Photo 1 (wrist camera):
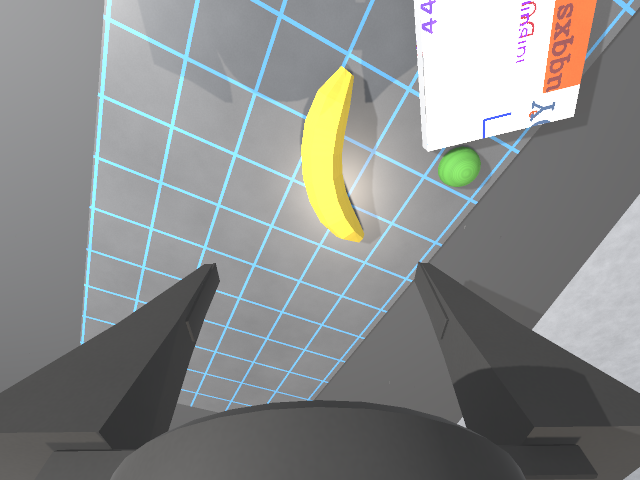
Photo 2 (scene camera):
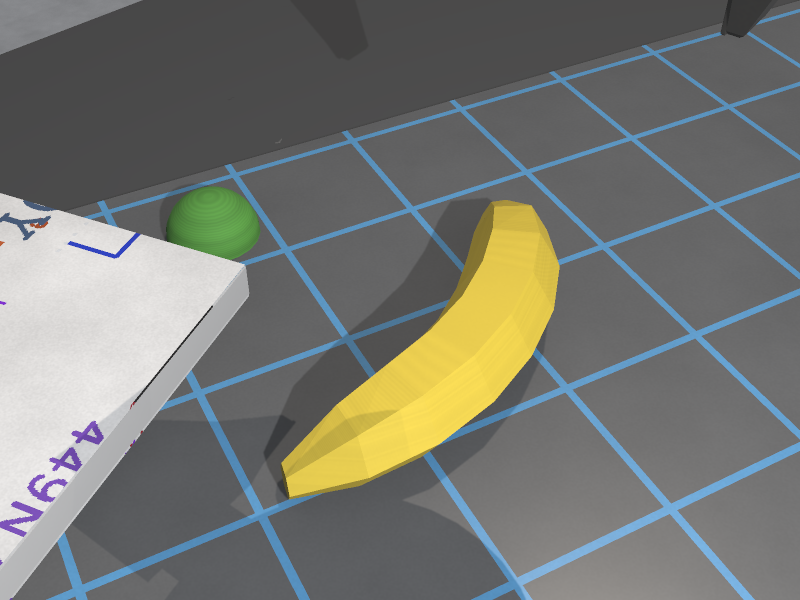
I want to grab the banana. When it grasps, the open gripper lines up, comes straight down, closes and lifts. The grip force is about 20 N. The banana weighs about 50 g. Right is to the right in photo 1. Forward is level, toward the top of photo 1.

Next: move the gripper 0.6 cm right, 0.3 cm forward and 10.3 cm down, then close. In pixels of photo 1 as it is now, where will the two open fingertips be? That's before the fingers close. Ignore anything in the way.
[266, 176] and [383, 176]

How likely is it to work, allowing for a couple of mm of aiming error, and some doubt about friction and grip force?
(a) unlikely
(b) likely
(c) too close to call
c

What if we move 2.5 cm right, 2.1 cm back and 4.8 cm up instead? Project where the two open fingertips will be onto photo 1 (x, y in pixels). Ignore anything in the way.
[266, 415] and [523, 412]

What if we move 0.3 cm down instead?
[220, 267] and [413, 266]

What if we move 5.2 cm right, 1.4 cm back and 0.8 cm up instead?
[342, 309] and [537, 308]

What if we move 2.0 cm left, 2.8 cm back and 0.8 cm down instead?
[191, 307] and [360, 306]
